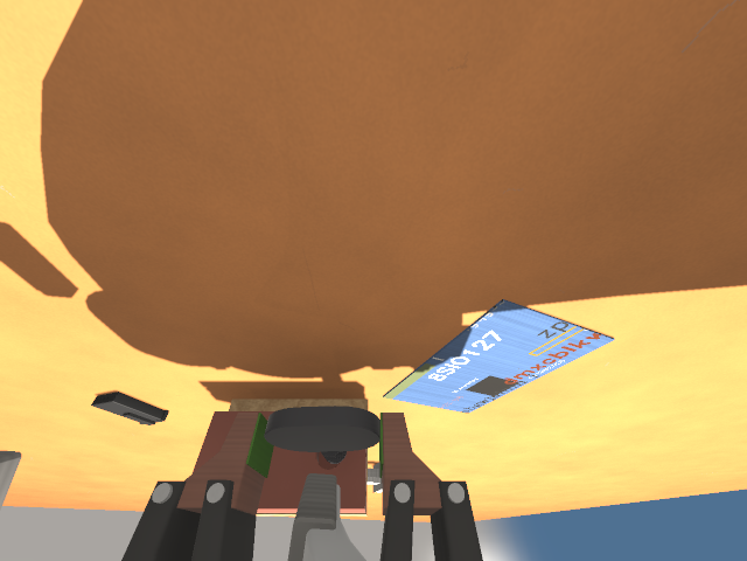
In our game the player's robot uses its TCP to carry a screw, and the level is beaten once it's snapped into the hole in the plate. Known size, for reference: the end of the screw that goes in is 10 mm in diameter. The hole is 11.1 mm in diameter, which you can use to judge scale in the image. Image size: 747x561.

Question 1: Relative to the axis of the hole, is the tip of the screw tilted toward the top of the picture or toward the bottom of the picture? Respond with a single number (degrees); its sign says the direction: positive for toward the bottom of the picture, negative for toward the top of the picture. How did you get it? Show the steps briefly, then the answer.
Tip at (335, 450)
30 mm back along its center line: (320, 425)
If it were straight, that would be at (327, 428)
The difference has a component of 3.2 px toward the top of the picture
At about 3.14 px/mm, that's 3.2 / 3.14 = 1.0 mm
Its rear end leans asin(1.0 / 30) = 2° that way, so its tip points toward the bottom of the picture
=> 2
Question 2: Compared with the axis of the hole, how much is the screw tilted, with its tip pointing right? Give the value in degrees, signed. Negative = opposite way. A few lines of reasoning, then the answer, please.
Tip at (335, 450)
30 mm back along its center line: (320, 425)
If it were straight, that would be at (327, 428)
The difference has a component of 7.8 px left
At about 2.91 px/mm, that's 7.8 / 2.91 = 2.7 mm
Its rear end leans asin(2.7 / 30) = 5° that way, so its tip points right
=> 5
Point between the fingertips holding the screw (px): (324, 423)
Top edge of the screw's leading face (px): (336, 438)
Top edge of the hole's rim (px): (330, 438)
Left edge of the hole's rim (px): (316, 453)
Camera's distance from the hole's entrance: 14.4 cm
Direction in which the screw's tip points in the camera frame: [0.09, 0.71, 0.70]
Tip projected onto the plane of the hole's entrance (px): (336, 452)
